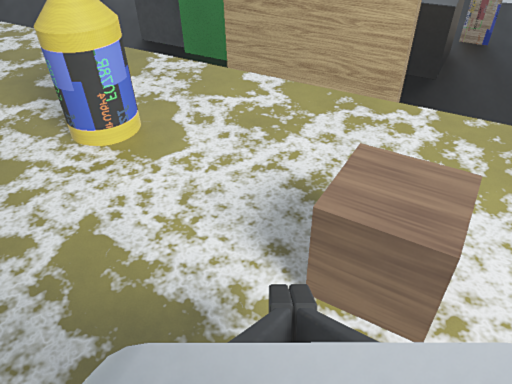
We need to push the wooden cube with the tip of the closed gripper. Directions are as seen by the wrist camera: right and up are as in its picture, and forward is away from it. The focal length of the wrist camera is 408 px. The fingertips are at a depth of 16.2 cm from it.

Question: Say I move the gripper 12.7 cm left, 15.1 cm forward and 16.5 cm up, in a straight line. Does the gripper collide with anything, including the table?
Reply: Yes.

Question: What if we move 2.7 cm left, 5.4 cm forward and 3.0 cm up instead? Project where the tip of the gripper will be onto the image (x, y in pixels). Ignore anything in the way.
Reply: [229, 229]

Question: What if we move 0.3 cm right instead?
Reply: [296, 317]

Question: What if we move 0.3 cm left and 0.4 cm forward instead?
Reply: [280, 314]

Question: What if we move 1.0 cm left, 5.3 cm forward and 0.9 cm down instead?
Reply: [261, 303]

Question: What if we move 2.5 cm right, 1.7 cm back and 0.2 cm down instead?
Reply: [363, 337]

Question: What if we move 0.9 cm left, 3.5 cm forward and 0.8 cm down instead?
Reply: [264, 312]
